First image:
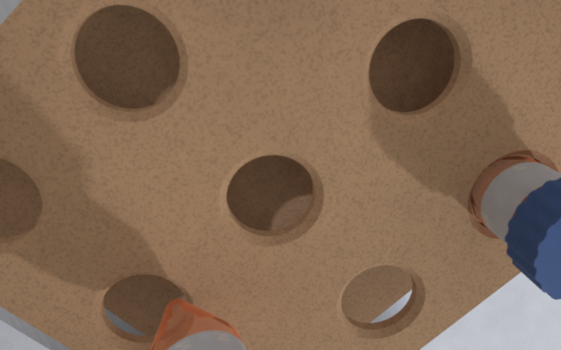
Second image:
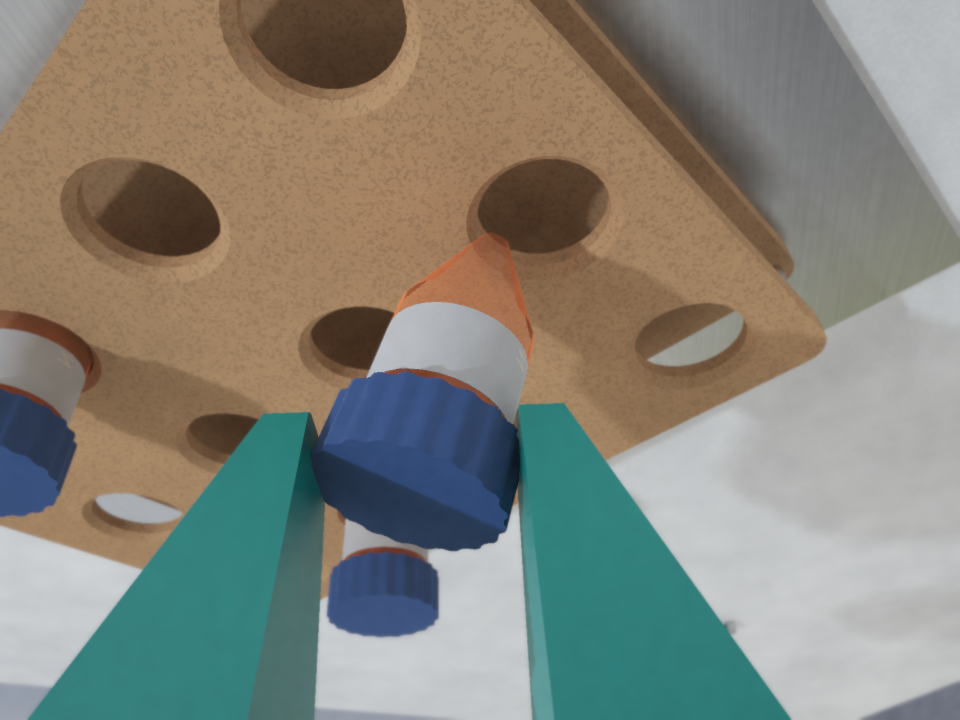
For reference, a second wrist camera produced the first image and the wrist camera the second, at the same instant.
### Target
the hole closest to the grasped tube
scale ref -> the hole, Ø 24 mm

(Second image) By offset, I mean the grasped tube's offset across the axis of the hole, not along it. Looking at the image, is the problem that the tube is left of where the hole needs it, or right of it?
It's left of it.

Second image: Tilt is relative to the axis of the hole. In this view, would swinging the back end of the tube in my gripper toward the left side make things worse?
Yes

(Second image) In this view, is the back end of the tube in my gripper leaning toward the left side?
Yes

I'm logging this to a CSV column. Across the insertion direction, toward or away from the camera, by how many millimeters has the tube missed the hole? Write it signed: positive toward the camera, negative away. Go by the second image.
-2.0
